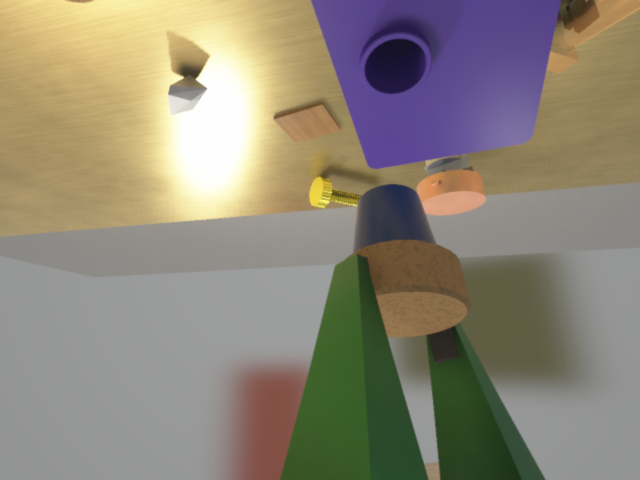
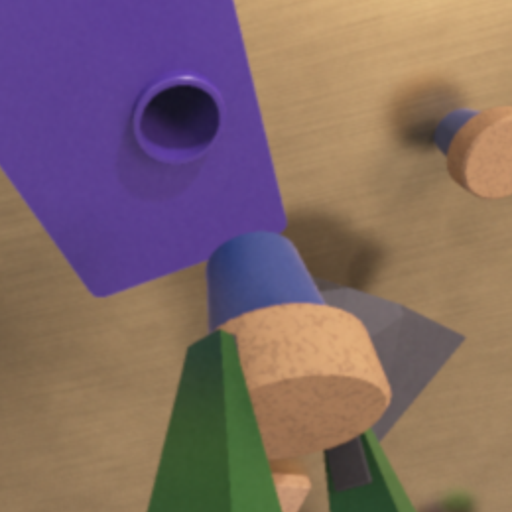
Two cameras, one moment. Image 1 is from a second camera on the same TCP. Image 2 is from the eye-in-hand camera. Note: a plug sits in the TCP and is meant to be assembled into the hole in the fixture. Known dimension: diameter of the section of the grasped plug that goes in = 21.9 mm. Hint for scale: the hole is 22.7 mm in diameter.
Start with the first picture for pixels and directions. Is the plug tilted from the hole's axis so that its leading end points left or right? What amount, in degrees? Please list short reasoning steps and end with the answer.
Leading end at (388, 205)
30 mm back along its center line: (400, 302)
If it were straight, that would be at (391, 305)
The difference has a component of 8.6 px right
At about 4.21 px/mm, that's 8.6 / 4.21 = 2.0 mm
Its back end leans asin(2.0 / 30) = 4° that way, so its leading end points left
Final answer: Left, 4°
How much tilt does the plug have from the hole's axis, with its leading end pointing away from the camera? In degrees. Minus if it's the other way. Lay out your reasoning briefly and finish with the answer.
Leading end at (388, 205)
30 mm back along its center line: (400, 302)
If it were straight, that would be at (391, 305)
The difference has a component of 2.3 px towards the camera
At about 1.41 px/mm, that's 2.3 / 1.41 = 1.6 mm
Its back end leans asin(1.6 / 30) = 3° that way, so its leading end points away from the camera
Final answer: 3
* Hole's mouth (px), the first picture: (395, 68)
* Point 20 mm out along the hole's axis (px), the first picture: (397, 104)
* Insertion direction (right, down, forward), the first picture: [0.07, -0.86, 0.51]
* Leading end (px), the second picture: (251, 265)
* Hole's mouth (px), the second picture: (180, 124)
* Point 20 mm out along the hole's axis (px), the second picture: (193, 162)
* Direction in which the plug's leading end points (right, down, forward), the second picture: [-0.09, -0.77, 0.64]
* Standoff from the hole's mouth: 61.3 mm
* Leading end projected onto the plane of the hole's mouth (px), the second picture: (194, 116)
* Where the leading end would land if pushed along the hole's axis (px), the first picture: (383, 72)
